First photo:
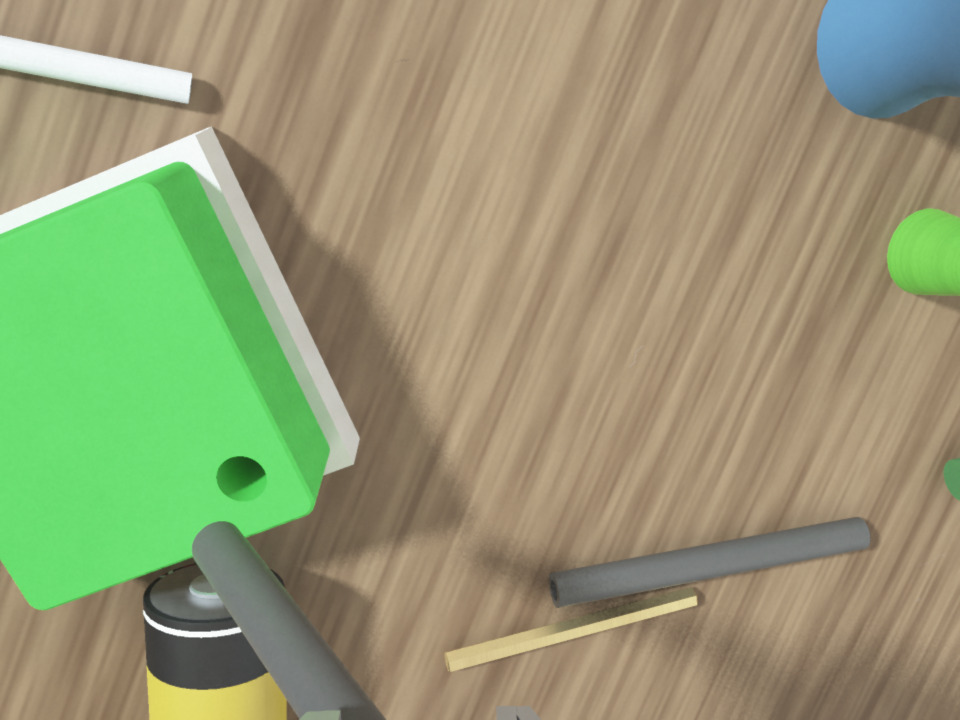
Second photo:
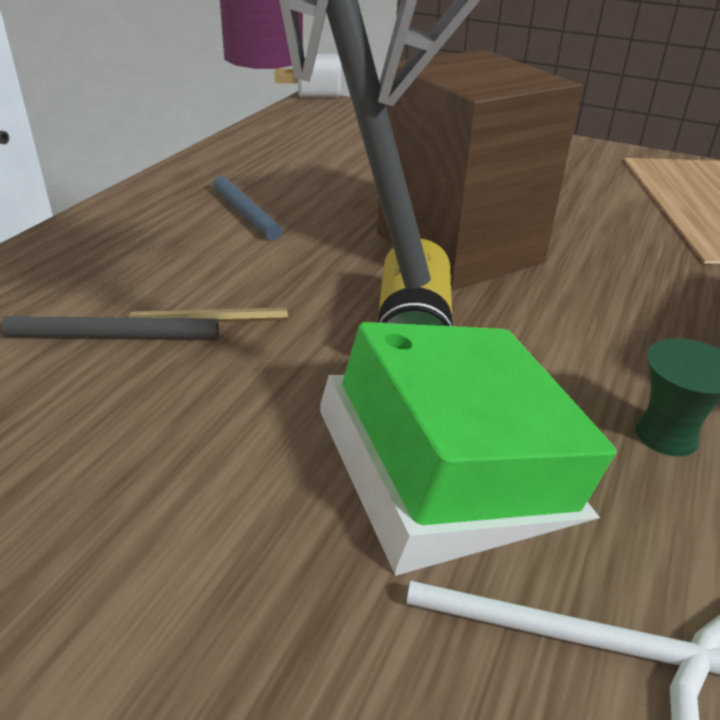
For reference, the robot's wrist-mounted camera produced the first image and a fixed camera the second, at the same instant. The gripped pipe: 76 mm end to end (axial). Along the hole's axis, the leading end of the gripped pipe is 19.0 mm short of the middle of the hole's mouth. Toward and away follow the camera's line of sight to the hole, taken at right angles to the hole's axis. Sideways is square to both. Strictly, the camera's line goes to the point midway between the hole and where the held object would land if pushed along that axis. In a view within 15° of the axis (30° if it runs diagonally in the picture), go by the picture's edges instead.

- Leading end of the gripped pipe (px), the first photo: (216, 544)
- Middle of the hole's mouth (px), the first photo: (241, 479)
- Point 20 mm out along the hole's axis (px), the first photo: (213, 540)
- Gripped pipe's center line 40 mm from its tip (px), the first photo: (328, 699)
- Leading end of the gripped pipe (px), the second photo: (417, 281)
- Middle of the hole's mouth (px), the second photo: (398, 341)
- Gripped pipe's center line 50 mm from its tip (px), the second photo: (367, 99)
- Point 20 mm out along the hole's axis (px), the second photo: (419, 280)
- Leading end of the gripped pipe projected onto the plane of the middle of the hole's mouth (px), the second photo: (398, 339)
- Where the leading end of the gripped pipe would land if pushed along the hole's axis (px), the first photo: (243, 486)
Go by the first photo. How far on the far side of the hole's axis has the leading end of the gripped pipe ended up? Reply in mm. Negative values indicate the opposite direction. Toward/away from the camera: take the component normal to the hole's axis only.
+1
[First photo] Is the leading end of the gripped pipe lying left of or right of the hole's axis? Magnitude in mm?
Right, 1 mm
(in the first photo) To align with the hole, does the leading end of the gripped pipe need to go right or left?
Left
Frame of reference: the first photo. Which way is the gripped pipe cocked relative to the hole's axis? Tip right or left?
Left
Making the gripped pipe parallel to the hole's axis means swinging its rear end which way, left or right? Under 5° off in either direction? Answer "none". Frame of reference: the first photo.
Left
